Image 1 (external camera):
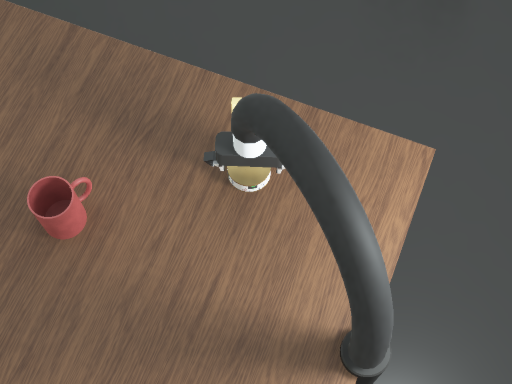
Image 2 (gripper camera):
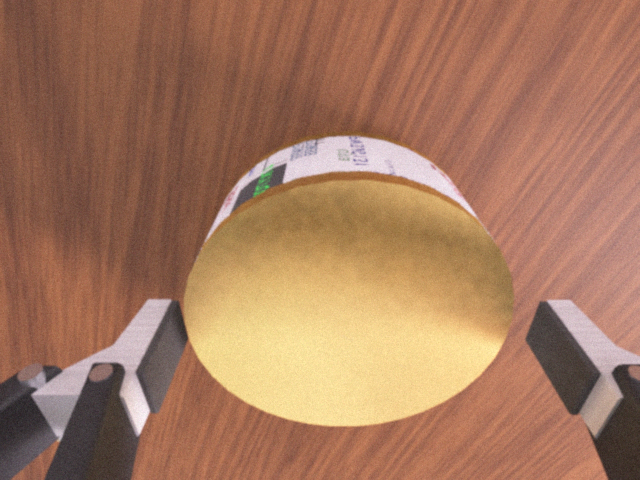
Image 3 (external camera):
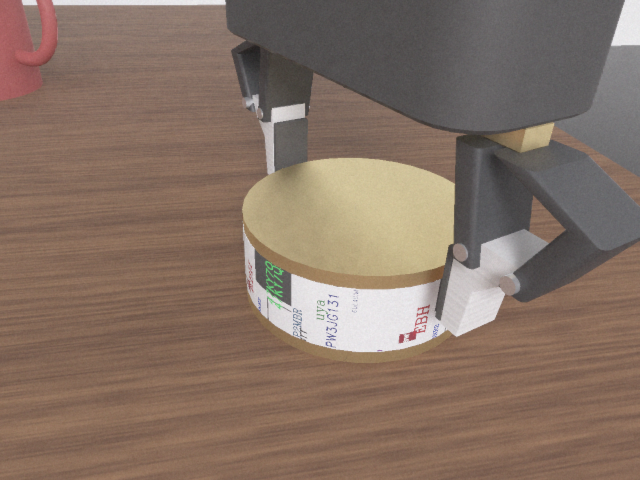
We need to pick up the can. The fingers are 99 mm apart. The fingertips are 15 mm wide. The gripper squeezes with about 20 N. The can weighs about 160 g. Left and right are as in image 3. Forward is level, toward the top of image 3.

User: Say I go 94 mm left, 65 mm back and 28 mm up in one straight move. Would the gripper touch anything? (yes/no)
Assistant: no
